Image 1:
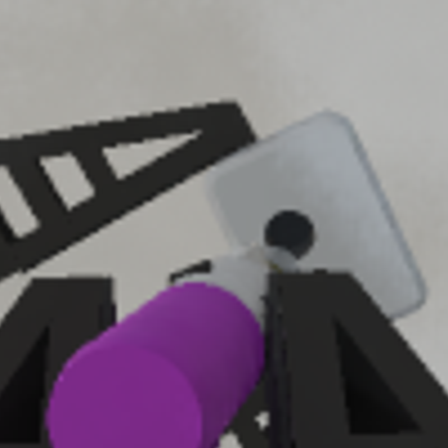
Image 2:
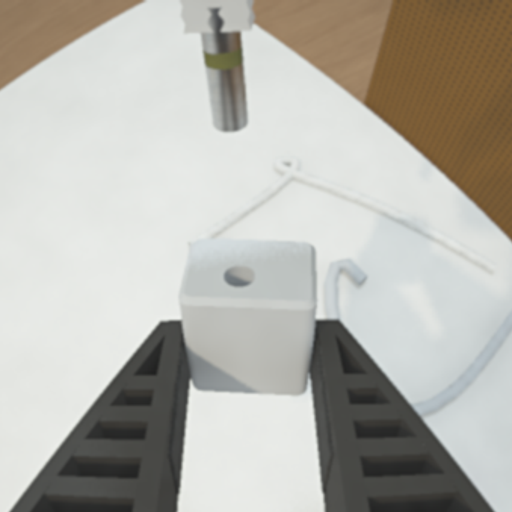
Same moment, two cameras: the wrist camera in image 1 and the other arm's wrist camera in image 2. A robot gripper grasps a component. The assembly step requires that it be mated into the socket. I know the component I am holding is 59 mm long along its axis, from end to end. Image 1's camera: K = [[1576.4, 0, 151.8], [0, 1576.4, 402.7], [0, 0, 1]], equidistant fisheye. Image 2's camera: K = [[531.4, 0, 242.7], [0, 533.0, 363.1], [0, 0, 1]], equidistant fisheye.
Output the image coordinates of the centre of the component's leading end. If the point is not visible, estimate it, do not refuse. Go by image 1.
(272, 273)
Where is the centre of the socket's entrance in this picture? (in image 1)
(289, 235)
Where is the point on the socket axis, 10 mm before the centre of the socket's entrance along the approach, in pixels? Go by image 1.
(290, 245)
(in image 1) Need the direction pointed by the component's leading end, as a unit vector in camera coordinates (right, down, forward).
[0.20, -0.21, 0.96]
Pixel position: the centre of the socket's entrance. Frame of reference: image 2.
(239, 276)
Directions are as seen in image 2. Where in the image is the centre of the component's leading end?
(230, 123)
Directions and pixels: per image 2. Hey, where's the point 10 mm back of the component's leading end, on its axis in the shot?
(223, 54)
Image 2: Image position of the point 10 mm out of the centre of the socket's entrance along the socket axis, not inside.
(237, 227)
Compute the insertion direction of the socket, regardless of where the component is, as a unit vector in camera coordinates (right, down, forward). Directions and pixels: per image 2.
[0.02, 0.62, 0.78]
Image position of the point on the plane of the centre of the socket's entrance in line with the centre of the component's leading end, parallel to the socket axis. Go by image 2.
(237, 282)
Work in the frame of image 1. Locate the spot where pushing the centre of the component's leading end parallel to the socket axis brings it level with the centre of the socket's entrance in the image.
(274, 240)
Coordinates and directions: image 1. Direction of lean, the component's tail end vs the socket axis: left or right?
left
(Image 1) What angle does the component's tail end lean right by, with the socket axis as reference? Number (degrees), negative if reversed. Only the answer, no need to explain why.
-7
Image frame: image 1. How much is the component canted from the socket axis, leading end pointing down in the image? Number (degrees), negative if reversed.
0
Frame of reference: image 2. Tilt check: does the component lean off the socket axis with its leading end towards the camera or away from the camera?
away
